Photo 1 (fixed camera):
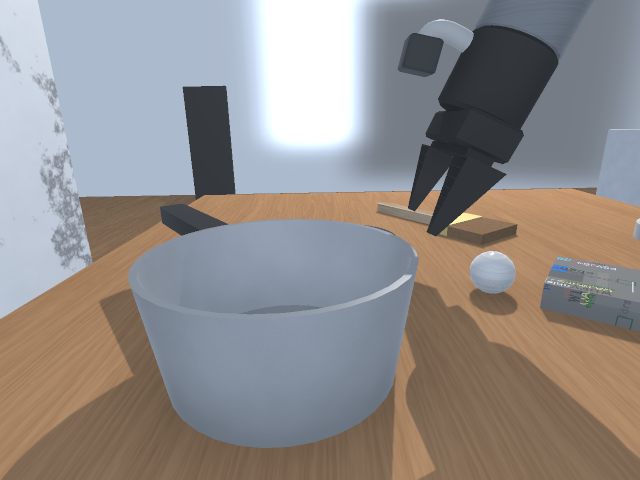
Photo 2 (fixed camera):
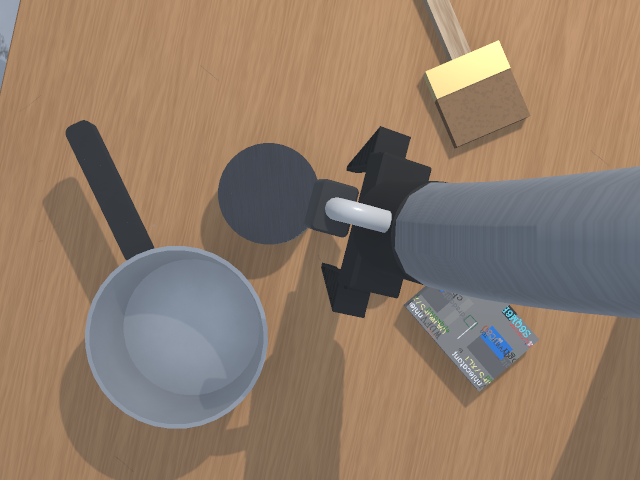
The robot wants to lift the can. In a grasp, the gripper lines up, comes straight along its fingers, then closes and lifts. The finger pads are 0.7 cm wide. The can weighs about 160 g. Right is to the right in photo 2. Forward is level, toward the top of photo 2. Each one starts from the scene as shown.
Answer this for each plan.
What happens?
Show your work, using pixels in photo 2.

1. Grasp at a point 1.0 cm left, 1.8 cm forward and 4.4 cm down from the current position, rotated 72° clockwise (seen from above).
Open fingertips: (281, 201) and (369, 195)
Their height above the table: 0.7 cm
Way in: a finger hits the can at (279, 219).
Answer: A finger hits the can on the way in.

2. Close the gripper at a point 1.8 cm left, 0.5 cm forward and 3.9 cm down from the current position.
Open fingertips: (305, 256) and (327, 171)
Their height above the table: 1.2 cm
Way in: clear.
The fingers overlap it by 0.8 cm from their tips.
They only catch its edge, so the first finger pushes it aside.
Answer: A finger catches its edge, and pushes it aside.
